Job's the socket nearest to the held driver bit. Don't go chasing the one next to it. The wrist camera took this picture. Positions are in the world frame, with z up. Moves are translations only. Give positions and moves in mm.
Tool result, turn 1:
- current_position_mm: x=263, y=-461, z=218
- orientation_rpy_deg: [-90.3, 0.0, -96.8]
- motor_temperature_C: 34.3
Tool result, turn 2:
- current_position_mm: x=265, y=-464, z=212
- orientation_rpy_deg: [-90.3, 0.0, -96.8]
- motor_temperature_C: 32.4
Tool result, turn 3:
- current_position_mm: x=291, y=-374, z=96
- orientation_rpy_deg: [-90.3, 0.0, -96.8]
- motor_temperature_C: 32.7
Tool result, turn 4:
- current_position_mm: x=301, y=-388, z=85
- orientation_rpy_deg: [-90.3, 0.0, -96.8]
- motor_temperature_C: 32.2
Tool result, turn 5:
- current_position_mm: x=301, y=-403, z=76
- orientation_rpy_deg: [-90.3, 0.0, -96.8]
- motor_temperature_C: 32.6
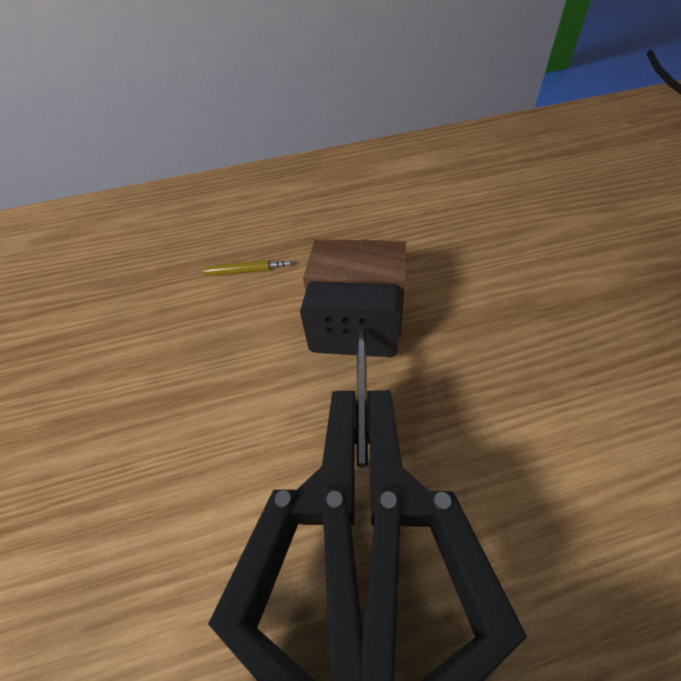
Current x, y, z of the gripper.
x=301, y=-403, z=76

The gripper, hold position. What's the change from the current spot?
x=0, y=0, z=0

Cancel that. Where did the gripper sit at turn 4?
x=301, y=-388, z=85

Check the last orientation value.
[-90.3, 0.0, -96.8]
